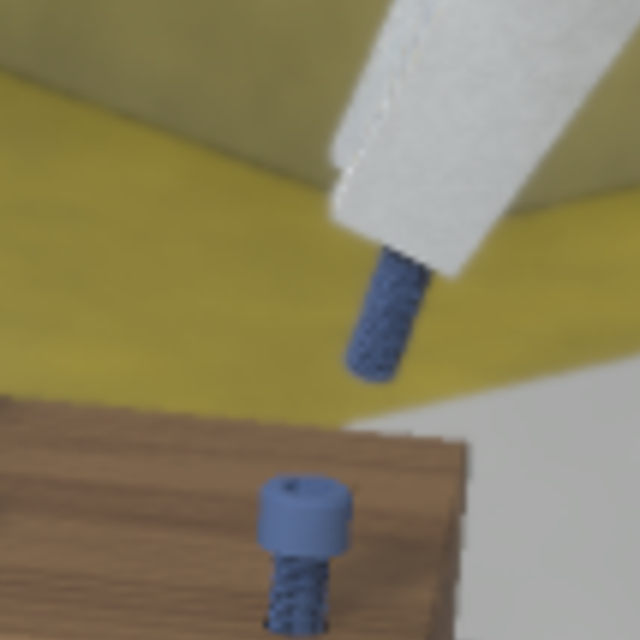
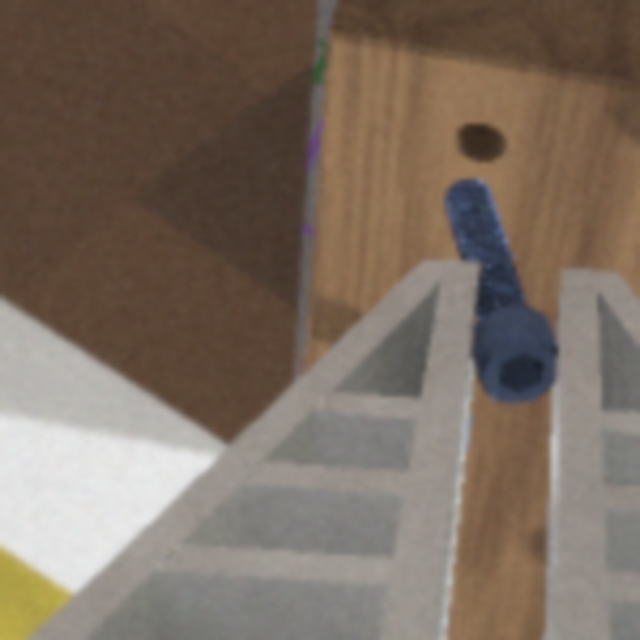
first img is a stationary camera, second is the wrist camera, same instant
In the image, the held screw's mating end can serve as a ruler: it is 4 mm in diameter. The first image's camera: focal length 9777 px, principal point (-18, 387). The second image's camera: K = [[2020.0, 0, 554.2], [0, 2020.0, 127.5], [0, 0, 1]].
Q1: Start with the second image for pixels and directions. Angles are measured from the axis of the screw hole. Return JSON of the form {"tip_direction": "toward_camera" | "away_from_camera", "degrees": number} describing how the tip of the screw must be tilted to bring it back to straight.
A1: {"tip_direction": "toward_camera", "degrees": 14}
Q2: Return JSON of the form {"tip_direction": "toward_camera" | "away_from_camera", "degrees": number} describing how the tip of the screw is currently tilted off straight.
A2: {"tip_direction": "away_from_camera", "degrees": 14}
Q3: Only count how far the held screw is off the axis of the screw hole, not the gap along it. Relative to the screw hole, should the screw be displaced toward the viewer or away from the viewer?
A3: Away from the viewer
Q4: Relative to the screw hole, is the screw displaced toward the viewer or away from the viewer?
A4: Toward the viewer
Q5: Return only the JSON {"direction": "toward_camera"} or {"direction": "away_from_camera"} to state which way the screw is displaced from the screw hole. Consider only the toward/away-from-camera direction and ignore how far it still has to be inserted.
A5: {"direction": "toward_camera"}
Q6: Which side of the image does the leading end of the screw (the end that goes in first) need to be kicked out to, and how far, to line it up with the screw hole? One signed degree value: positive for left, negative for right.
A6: -16°
